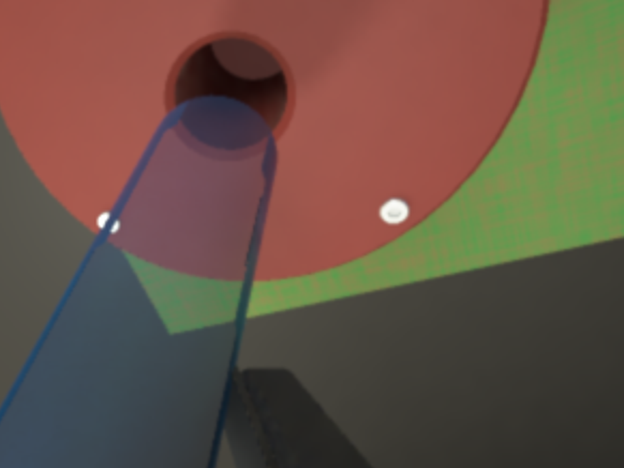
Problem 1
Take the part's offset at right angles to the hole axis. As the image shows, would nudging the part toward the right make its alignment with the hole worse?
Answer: Yes
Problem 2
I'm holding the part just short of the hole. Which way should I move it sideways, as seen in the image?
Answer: Left.
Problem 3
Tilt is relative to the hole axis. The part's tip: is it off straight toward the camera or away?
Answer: Away, by 2°.
